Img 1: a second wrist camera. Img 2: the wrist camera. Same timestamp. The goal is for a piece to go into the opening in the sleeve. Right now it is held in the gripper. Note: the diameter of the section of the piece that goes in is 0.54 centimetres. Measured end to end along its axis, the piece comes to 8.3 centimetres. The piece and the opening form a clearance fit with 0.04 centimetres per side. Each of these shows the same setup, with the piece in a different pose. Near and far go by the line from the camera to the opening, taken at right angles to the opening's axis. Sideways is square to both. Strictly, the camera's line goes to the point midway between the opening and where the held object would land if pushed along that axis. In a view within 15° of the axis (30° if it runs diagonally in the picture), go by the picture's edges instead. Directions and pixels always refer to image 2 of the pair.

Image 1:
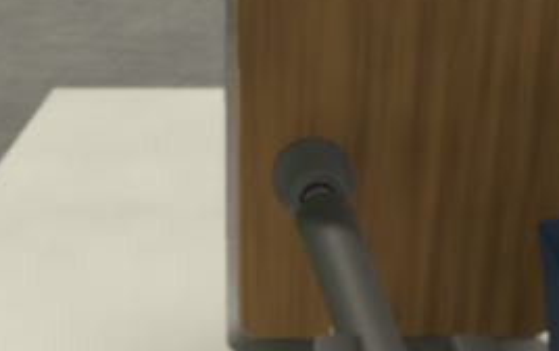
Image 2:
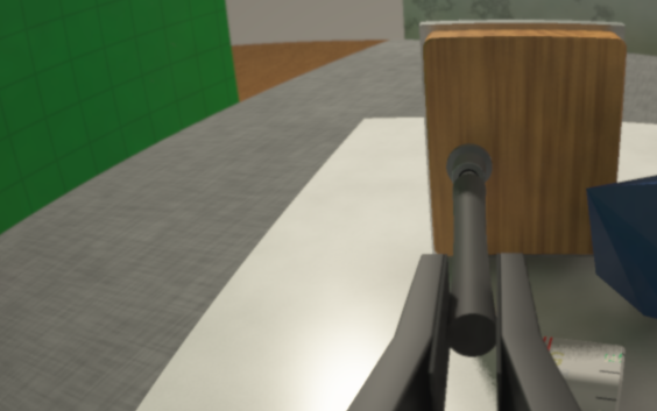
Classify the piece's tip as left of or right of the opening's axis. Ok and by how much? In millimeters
Right, 0.2 mm
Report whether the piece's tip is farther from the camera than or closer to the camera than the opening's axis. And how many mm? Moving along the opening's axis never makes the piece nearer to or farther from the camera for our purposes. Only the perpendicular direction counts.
Farther, 0.2 mm
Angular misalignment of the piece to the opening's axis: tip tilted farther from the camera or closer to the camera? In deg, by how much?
Farther, 3 degrees
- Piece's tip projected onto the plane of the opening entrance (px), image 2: [469, 179]

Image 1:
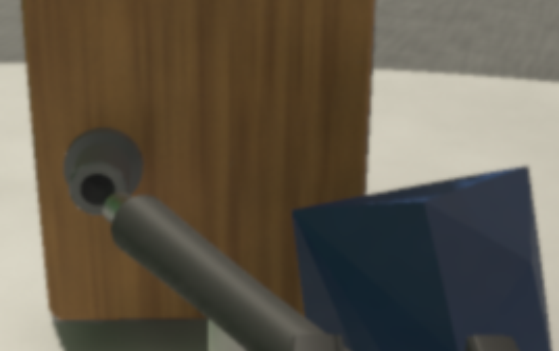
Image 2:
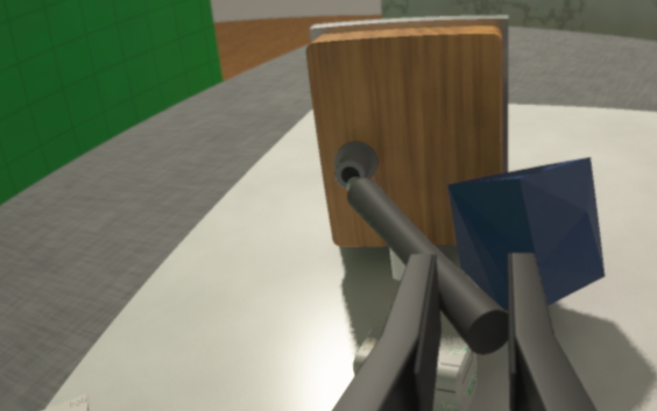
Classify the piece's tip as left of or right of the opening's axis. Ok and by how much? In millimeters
Right, 2.6 mm
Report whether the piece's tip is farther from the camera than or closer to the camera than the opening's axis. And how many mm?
Closer, 5.3 mm
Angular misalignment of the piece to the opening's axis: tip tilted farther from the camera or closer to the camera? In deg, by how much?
Farther, 17 degrees
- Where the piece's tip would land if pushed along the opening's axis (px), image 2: [364, 164]

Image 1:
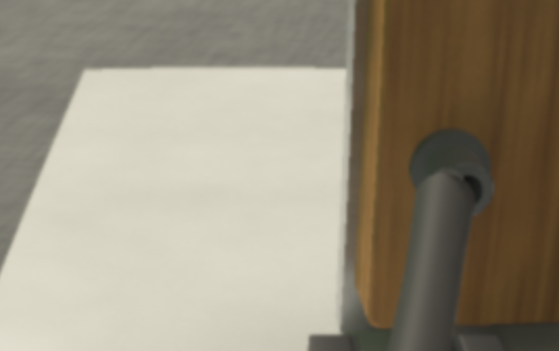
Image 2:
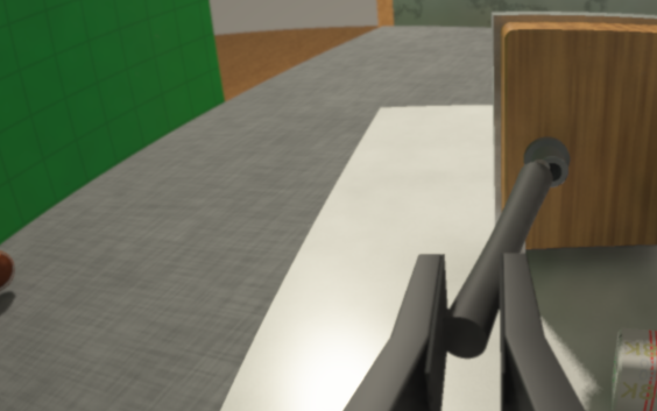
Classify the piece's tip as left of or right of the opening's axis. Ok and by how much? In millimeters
Left, 2.5 mm
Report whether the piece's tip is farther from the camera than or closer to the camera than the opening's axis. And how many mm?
Closer, 3.3 mm
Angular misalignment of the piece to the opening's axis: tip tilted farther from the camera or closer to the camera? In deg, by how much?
Farther, 7 degrees
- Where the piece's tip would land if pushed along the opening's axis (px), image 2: [540, 165]

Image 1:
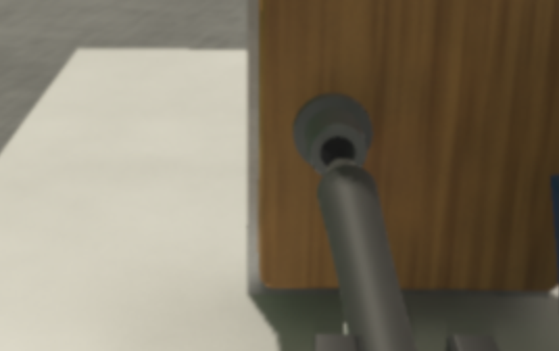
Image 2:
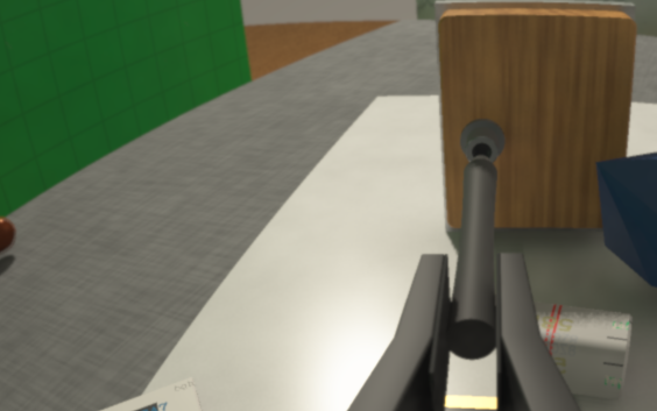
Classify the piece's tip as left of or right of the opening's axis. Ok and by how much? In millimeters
0.0 mm
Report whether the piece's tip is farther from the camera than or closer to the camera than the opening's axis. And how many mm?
0.0 mm
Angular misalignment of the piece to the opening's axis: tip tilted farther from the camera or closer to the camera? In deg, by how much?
0 degrees
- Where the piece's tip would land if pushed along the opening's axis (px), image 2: [481, 152]

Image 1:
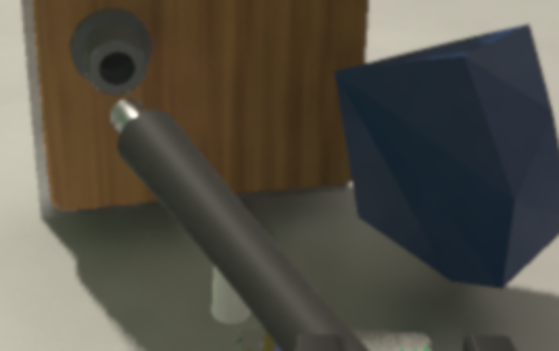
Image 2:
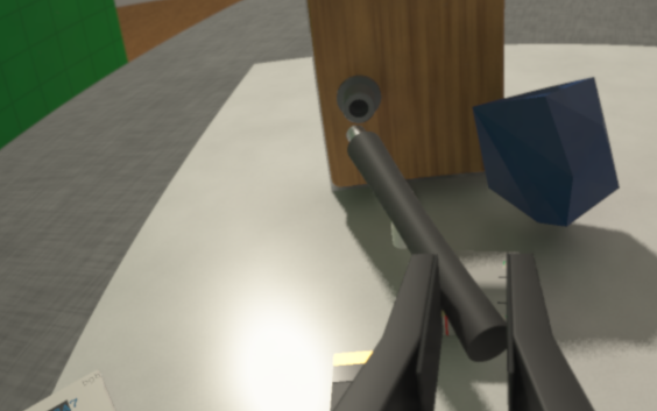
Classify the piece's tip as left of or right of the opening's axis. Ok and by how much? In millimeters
Left, 0.9 mm
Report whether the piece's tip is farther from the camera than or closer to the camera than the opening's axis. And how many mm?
Closer, 0.7 mm
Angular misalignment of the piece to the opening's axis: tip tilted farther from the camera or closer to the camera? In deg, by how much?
Closer, 5 degrees
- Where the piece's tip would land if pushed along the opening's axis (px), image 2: [355, 106]

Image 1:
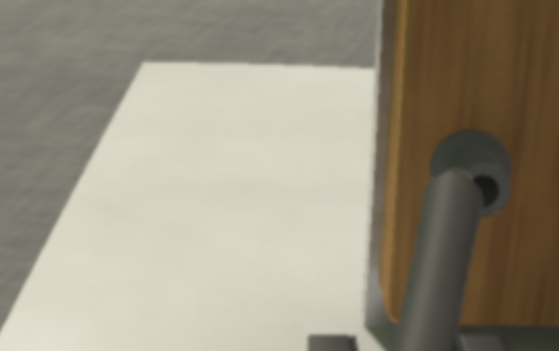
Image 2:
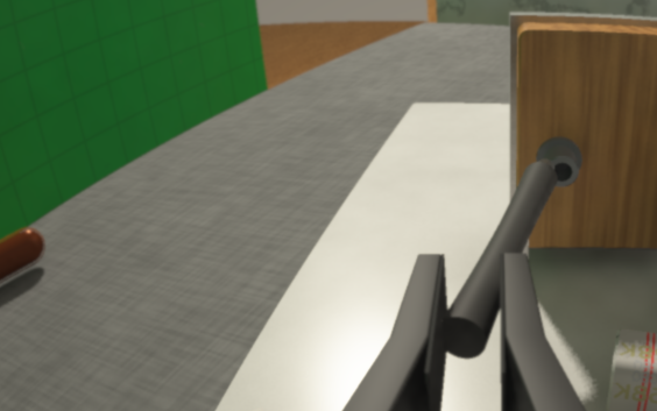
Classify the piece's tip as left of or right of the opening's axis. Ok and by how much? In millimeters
Left, 4.4 mm
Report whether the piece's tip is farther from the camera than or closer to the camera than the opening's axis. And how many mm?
Closer, 3.9 mm
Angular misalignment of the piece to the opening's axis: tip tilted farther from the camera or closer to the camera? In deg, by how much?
Farther, 3 degrees
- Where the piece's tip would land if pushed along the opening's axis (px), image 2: [545, 162]
